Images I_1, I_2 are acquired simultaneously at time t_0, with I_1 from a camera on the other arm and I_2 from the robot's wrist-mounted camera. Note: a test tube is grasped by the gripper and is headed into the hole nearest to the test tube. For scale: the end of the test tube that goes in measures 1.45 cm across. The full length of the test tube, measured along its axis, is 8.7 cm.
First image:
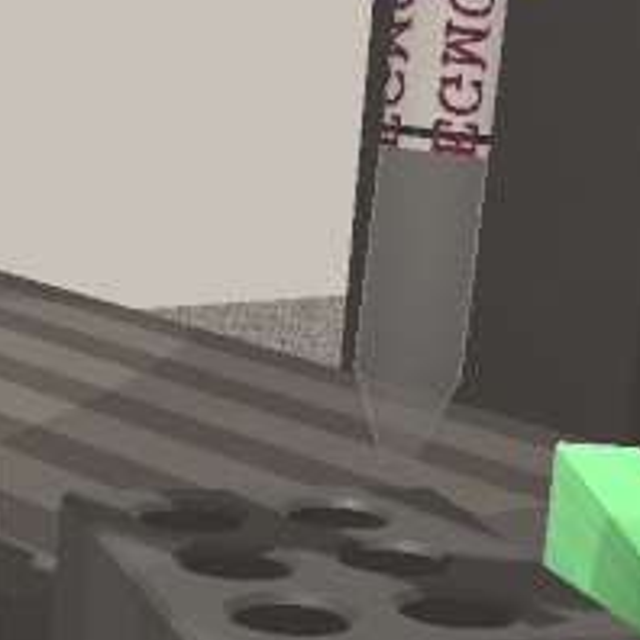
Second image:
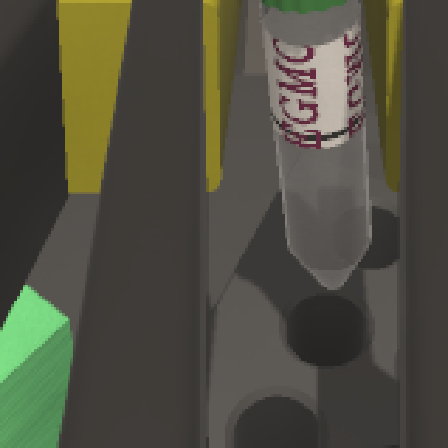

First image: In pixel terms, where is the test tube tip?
[396, 466]

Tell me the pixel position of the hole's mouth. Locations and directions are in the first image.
[393, 556]

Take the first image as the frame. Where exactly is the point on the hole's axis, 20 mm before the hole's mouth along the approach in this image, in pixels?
[407, 413]

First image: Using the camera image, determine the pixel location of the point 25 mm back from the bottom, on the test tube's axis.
[418, 283]

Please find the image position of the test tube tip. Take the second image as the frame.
[333, 281]

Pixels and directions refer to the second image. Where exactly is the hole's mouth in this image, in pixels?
[326, 325]

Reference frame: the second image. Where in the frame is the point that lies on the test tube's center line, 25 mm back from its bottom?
[325, 187]

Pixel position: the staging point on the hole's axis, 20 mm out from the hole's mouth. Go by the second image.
[327, 253]

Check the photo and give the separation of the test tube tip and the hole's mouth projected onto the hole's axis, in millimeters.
12.7

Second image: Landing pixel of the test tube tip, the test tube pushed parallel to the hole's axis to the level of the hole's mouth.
[332, 326]

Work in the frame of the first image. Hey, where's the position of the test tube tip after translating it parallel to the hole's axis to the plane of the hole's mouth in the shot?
[387, 557]

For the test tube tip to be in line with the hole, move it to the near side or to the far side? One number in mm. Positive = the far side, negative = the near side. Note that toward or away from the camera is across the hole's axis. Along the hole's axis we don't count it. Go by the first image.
0.6

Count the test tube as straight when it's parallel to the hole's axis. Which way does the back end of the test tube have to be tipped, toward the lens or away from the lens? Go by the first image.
Toward the lens

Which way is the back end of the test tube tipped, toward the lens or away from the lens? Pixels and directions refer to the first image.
Away from the lens

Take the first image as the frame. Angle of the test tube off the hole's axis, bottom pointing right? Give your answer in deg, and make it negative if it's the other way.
-1
